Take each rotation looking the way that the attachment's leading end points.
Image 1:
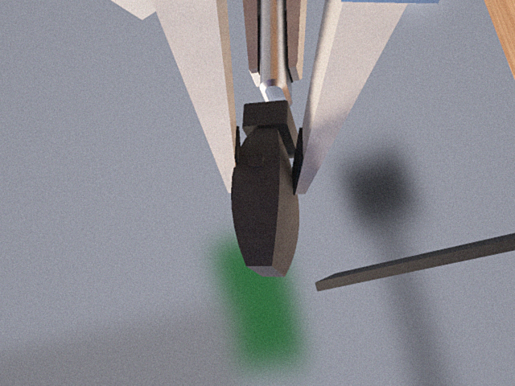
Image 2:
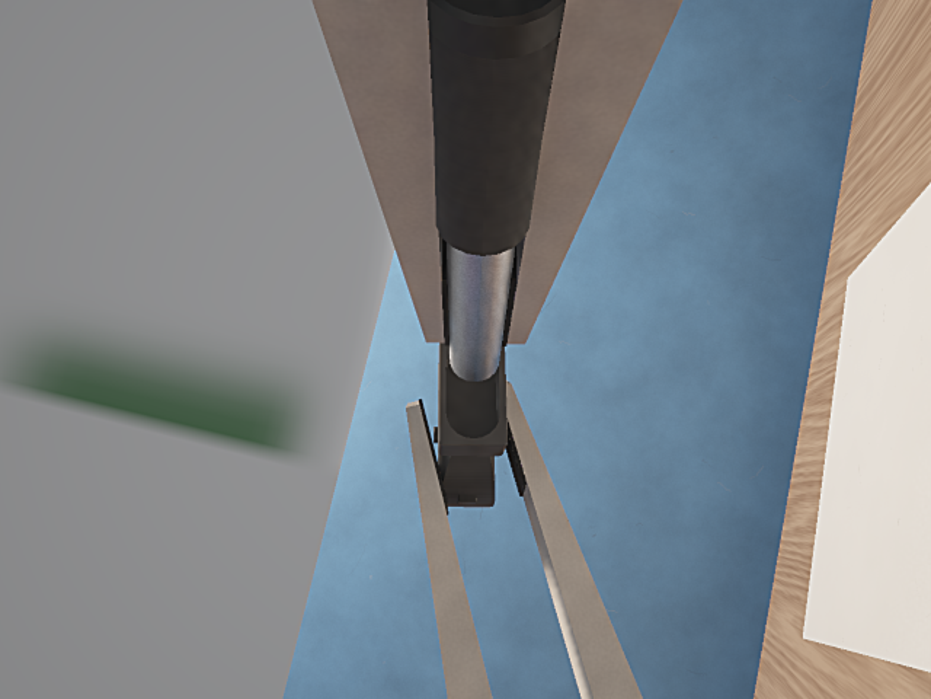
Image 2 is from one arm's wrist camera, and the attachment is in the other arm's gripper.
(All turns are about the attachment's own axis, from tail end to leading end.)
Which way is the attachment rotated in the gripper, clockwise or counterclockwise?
counterclockwise
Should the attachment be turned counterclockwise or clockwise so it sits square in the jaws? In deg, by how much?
14° clockwise
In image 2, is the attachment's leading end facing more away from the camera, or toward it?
toward
